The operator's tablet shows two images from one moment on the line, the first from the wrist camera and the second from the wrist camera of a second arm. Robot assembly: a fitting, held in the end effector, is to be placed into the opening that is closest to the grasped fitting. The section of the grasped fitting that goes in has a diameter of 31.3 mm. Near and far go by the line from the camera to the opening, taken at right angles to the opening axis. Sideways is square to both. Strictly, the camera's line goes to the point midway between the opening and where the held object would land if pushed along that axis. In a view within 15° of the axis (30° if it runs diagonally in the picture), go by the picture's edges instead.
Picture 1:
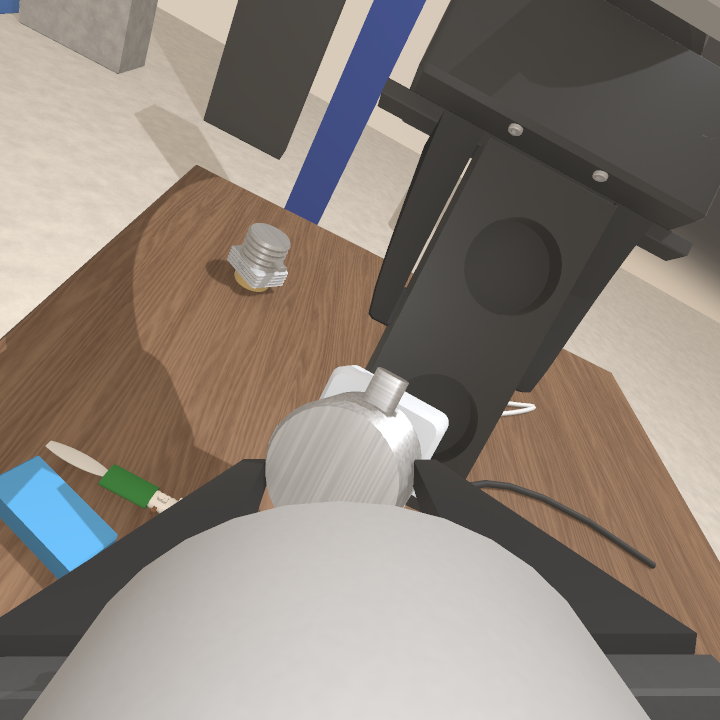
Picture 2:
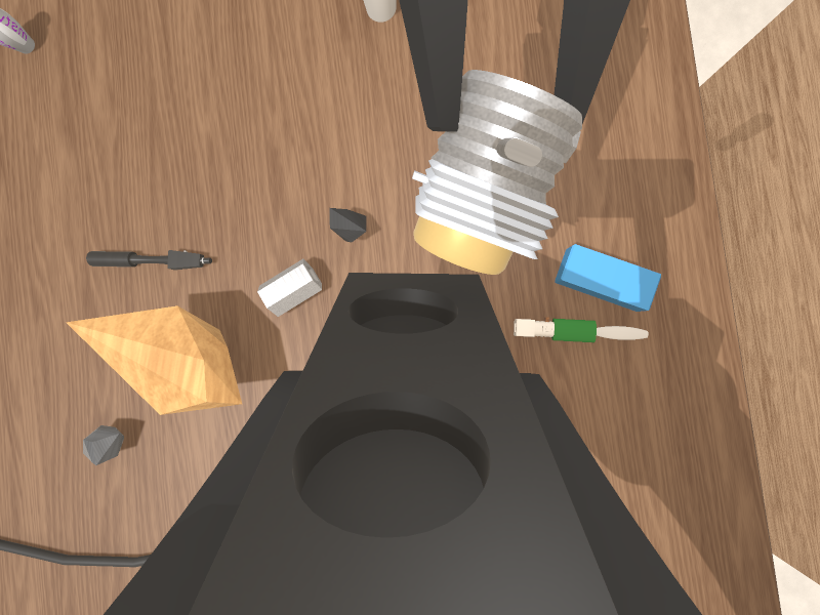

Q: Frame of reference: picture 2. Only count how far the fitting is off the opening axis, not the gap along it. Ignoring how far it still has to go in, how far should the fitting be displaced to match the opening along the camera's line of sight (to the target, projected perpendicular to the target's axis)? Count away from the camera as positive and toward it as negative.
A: -12.3 mm
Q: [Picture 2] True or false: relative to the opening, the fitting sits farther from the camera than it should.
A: True
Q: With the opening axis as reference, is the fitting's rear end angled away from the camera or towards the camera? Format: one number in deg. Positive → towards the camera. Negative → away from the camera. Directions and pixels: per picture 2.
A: -2
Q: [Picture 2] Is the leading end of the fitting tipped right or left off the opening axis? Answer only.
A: Left
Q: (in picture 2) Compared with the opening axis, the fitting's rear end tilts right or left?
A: Right
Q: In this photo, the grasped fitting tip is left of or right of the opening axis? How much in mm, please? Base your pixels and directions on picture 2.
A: 16.4 mm right
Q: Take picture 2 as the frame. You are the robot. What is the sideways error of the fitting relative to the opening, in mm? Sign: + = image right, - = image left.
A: +16.4 mm
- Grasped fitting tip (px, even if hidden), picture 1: [377, 440]
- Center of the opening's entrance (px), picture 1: [431, 419]
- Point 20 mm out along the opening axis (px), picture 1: [442, 437]
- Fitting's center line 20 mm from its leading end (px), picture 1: [360, 452]
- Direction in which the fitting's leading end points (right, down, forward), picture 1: [0.30, -0.02, 0.95]
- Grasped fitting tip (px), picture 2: [457, 253]
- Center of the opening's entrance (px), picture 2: [403, 308]
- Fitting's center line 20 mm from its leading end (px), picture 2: [483, 192]
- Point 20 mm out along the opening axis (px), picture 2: [403, 244]
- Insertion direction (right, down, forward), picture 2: [-0.01, 0.91, 0.42]
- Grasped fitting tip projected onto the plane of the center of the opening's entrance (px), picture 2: [455, 294]
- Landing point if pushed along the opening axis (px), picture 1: [374, 428]
